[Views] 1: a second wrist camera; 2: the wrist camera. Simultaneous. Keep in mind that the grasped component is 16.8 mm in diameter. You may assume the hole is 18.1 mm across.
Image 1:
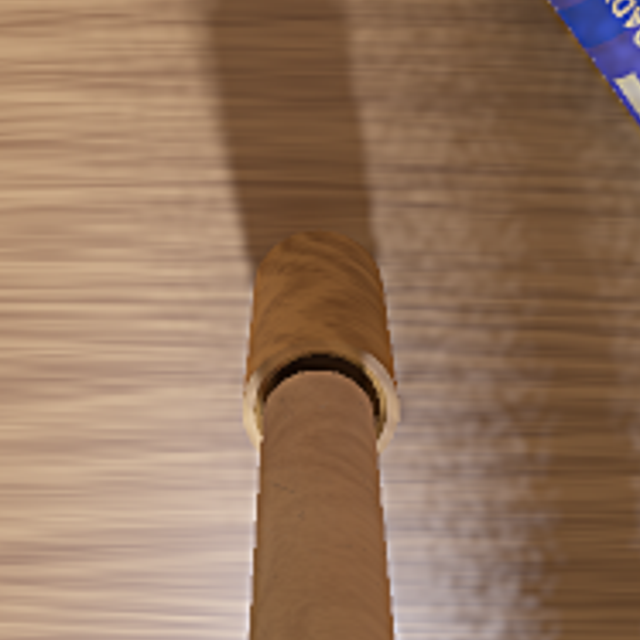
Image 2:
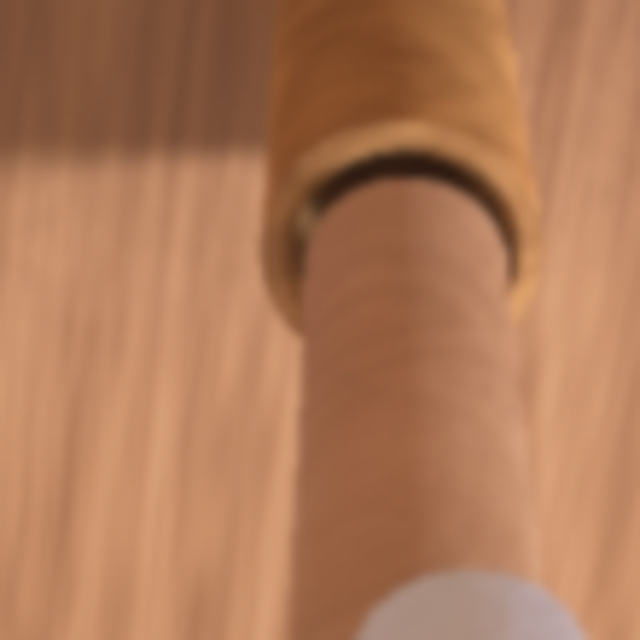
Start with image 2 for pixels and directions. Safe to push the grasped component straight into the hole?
Yes. It's lined up and straight, so push it straight in.
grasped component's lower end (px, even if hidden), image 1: [318, 416]
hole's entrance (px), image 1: [320, 411]
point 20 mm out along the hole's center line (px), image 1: [321, 474]
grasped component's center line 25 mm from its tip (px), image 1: [319, 498]
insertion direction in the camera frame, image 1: [0.00, -0.47, 0.88]
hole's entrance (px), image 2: [401, 253]
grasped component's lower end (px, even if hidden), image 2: [405, 264]
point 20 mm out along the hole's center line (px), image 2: [405, 366]
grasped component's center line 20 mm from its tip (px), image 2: [409, 378]
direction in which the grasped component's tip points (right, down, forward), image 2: [0.01, -0.47, 0.88]
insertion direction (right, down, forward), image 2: [0.00, -0.47, 0.88]
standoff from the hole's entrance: 1 mm
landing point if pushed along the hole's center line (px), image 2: [404, 258]
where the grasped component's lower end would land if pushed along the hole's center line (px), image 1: [318, 413]
